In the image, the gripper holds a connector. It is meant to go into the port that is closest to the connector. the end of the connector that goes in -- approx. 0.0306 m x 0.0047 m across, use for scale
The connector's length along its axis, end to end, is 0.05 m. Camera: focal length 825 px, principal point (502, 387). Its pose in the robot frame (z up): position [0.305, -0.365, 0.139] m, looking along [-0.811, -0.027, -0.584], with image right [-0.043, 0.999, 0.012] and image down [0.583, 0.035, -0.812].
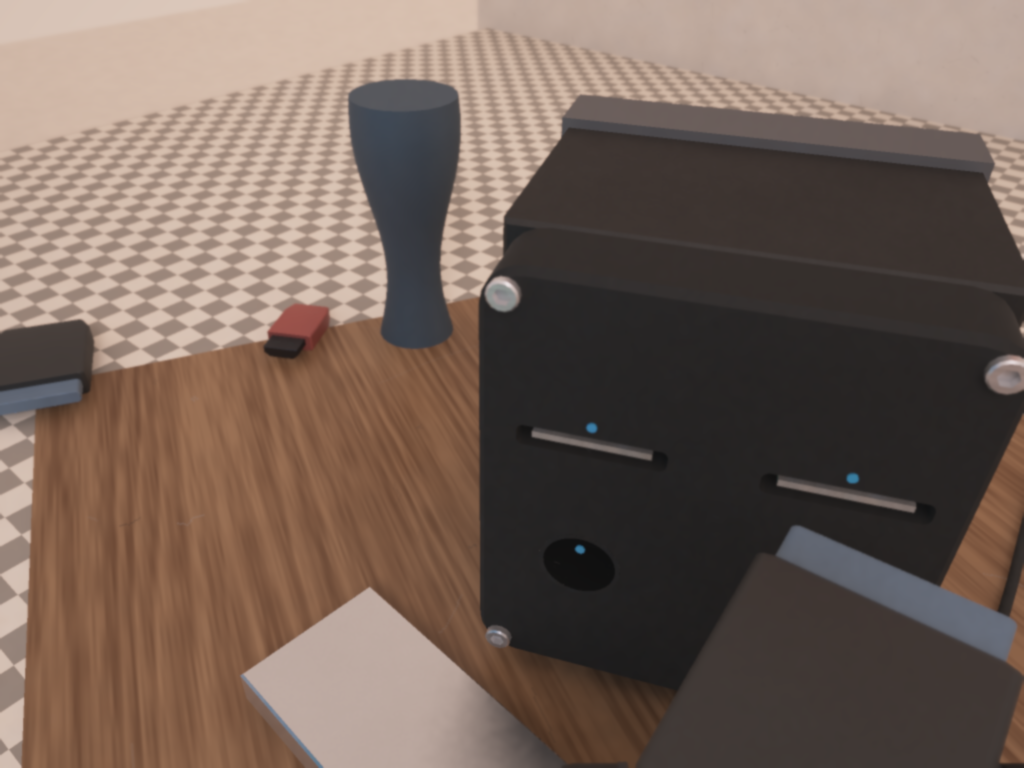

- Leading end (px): (895, 577)
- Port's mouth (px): (845, 498)
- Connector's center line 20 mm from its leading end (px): (845, 691)
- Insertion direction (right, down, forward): [0.29, -0.56, 0.78]
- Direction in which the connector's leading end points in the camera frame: [0.58, -0.61, 0.54]
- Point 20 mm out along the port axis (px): (849, 577)
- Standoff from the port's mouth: 35 mm
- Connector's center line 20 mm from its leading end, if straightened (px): (909, 697)
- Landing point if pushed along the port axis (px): (879, 430)
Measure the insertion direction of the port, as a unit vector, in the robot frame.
[-0.97, 0.25, 0.00]
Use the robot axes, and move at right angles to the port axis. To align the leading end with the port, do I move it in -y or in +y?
-y
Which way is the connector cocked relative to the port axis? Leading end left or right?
Right
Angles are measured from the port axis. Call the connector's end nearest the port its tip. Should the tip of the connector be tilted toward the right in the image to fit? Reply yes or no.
no
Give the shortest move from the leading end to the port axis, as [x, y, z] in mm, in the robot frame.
[-0.4, -1.6, -16.6]
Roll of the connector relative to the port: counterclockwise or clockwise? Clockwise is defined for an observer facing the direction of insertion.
Counterclockwise
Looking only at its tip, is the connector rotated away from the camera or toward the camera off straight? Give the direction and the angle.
Toward the camera, 5°
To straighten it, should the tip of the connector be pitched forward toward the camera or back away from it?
The tip should be pitched back away from the camera.
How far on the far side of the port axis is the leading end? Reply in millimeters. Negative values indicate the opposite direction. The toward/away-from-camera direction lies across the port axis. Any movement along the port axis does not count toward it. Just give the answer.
-15
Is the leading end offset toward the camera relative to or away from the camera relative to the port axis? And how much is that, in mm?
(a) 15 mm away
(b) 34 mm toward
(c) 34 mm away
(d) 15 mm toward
d
